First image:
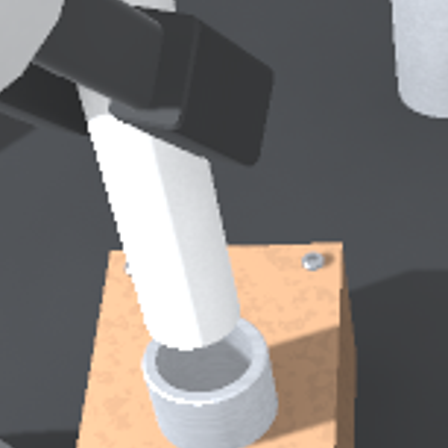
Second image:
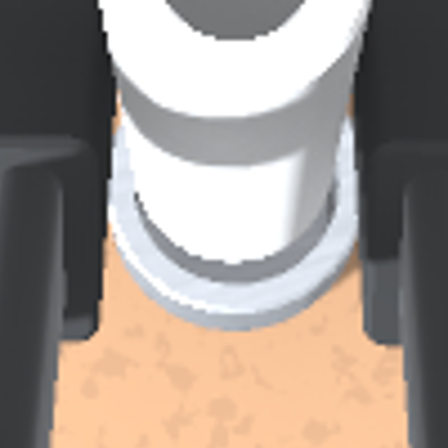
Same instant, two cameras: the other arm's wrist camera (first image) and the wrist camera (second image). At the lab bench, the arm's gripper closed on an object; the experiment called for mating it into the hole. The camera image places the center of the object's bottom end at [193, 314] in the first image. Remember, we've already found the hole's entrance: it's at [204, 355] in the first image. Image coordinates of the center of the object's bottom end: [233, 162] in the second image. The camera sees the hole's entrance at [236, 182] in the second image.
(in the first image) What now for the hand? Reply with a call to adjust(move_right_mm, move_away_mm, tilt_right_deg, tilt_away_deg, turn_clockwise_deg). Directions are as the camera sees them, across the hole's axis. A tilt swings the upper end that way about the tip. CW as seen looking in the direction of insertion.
adjust(0.3, -0.2, 0, 0, 0)
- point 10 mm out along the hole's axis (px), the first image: [194, 314]
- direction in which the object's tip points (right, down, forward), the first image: [0.02, 0.60, 0.80]
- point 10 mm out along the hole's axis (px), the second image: [237, 162]
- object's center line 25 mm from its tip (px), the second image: [233, 107]
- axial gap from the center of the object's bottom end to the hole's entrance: 0.0098 m
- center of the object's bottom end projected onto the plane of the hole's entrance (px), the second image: [232, 181]
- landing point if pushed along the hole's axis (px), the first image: [203, 355]
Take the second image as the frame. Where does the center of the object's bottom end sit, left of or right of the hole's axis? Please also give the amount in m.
0.0003 m left
